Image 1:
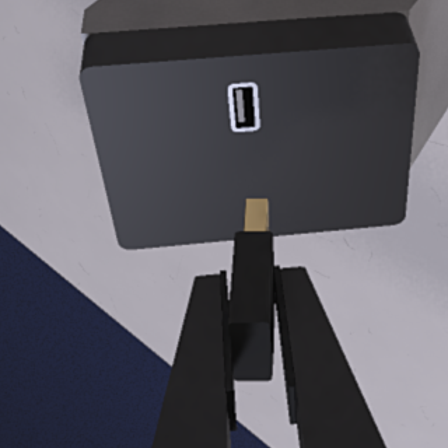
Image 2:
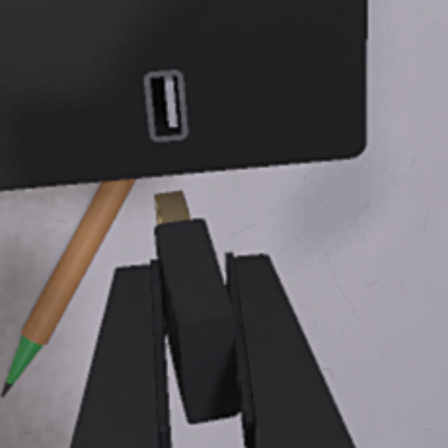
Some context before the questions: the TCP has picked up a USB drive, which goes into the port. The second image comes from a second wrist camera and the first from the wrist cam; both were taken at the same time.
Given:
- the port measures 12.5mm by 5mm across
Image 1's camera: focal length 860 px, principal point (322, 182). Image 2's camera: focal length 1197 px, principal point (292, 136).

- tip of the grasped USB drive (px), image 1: (257, 218)
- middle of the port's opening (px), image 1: (244, 107)
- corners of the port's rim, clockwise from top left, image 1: (231, 87), (253, 85), (255, 127), (235, 128)
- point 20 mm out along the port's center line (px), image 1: (249, 161)
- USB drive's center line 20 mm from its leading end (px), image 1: (254, 291)
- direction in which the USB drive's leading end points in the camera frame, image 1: [-0.02, -0.67, 0.74]
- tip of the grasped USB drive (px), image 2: (171, 223)
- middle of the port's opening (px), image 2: (166, 106)
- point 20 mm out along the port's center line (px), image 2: (170, 164)
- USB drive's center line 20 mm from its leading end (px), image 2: (192, 303)
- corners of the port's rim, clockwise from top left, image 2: (149, 77), (177, 74), (182, 134), (155, 137)
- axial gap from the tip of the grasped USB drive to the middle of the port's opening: 0.038 m
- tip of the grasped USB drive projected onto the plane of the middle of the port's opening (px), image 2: (162, 103)
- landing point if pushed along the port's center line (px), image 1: (246, 109)
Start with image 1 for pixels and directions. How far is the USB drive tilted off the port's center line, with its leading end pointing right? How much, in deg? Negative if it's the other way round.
6
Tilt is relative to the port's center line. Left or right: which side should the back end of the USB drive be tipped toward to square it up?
Right
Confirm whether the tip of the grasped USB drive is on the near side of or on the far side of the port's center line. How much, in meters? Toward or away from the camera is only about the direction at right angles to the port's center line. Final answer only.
0.001 m to the far side
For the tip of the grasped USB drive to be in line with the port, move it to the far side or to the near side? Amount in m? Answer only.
0.001 m to the near side
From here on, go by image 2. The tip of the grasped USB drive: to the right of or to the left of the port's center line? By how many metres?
0.001 m left
